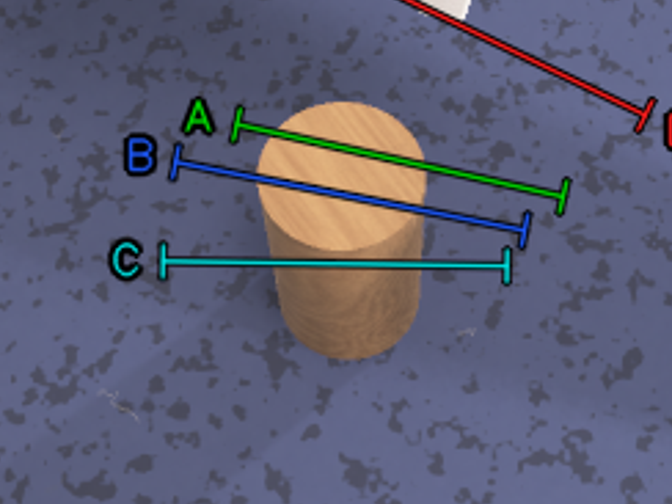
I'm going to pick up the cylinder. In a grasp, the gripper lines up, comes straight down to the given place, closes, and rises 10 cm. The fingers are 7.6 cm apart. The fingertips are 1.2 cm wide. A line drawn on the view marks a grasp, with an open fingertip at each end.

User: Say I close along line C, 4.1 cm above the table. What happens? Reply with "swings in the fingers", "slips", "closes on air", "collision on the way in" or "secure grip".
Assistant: secure grip
